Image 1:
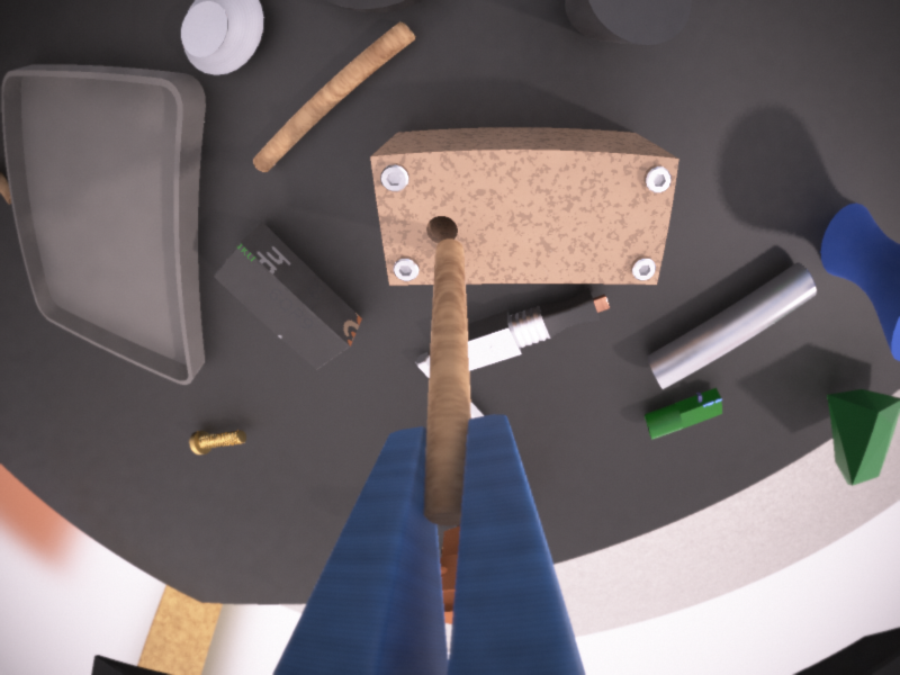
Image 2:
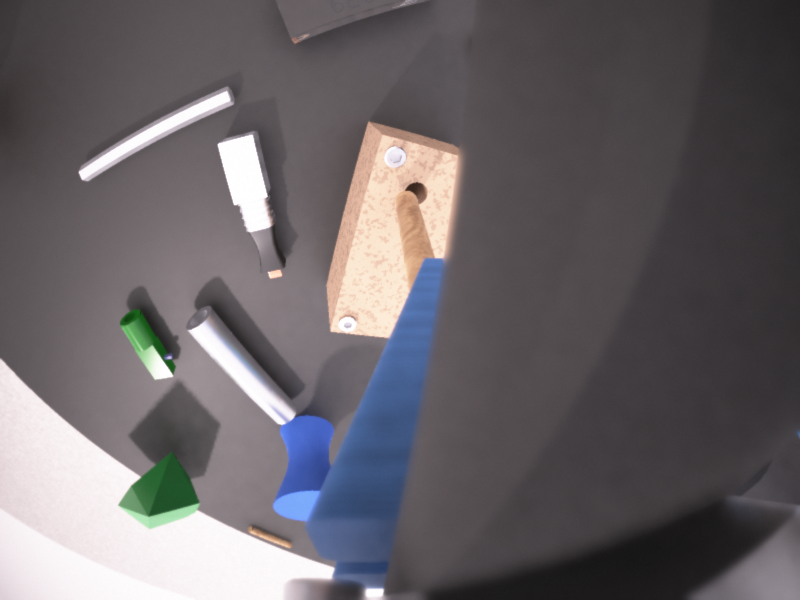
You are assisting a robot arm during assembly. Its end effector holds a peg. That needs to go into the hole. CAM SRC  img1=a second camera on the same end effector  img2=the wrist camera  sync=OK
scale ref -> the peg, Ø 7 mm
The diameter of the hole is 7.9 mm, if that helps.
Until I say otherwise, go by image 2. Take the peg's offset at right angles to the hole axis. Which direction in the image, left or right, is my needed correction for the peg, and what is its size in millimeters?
Right, 4.1 mm
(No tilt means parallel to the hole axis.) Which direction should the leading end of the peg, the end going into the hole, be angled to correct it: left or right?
left
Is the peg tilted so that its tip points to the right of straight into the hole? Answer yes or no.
yes
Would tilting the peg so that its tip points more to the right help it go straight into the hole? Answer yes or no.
no
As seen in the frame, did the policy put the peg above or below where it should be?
Below
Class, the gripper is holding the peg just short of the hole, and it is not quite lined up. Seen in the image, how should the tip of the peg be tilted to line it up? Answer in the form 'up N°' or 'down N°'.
down 2°
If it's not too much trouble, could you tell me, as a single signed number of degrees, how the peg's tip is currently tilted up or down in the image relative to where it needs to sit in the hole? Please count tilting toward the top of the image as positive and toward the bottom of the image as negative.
+2°
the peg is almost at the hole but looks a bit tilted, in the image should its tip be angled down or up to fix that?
its tip should be angled down.
